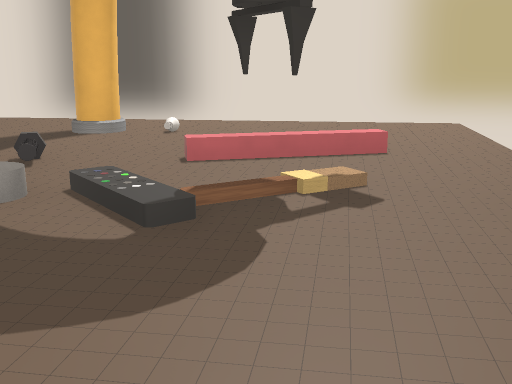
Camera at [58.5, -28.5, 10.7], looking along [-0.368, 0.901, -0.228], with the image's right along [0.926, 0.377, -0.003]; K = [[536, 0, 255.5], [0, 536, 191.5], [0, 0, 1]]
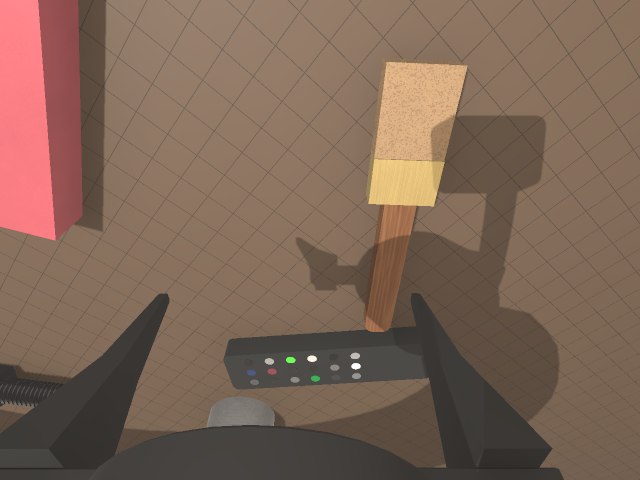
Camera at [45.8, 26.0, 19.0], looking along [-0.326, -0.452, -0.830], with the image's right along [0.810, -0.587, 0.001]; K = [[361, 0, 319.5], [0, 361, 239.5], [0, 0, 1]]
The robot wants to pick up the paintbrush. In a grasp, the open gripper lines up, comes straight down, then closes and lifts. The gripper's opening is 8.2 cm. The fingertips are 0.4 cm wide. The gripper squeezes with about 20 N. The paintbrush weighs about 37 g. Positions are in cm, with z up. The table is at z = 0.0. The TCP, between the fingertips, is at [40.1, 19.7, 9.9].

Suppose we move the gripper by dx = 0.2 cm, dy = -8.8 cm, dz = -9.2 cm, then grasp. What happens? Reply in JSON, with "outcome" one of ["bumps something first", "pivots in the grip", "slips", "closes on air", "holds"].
{"outcome": "holds"}
